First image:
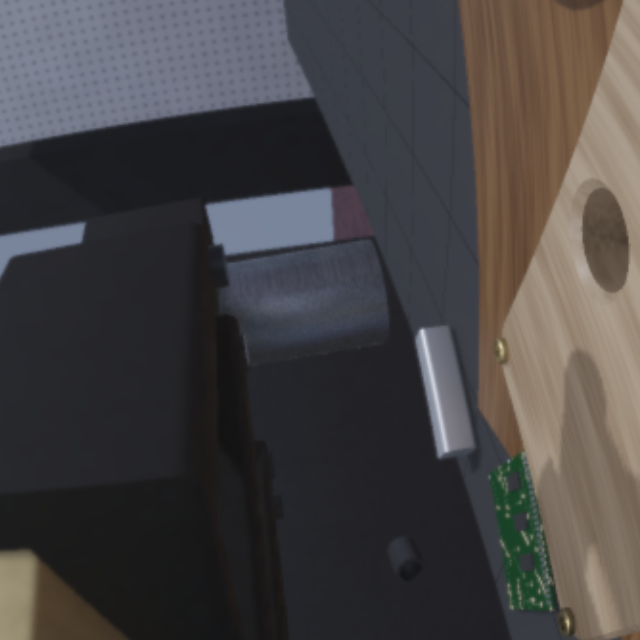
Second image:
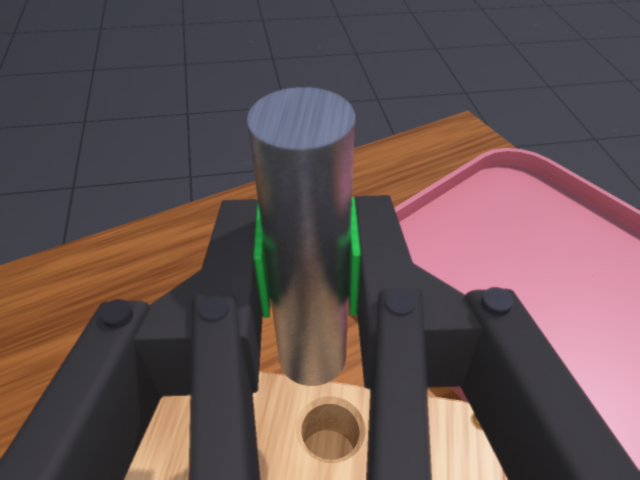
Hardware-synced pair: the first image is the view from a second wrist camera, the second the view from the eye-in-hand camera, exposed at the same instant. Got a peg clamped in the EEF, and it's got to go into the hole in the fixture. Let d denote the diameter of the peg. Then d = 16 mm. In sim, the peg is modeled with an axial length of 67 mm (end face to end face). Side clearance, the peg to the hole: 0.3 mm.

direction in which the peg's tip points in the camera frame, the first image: [0.98, -0.17, -0.13]
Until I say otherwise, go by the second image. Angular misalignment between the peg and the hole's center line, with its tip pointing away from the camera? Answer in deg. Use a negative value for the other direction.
0
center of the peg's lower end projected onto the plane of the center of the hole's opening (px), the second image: [309, 423]
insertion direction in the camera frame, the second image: [-0.03, 0.69, 0.72]
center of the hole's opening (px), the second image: [330, 428]
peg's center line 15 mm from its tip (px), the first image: [281, 307]
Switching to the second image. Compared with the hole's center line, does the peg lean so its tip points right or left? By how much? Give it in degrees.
right, 3 degrees
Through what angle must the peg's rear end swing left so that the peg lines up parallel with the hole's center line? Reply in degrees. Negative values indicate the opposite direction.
-3
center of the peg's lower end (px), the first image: [377, 291]
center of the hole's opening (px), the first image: [597, 241]
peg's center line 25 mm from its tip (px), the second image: [309, 289]
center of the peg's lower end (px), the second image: [312, 355]
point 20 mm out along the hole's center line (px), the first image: [483, 256]
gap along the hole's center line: 36.0 mm
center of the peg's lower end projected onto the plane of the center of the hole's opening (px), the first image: [585, 262]
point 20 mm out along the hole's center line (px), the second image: [334, 393]
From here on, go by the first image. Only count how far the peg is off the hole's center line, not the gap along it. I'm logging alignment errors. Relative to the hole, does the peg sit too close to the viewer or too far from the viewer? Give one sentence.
It sits too far from the viewer.
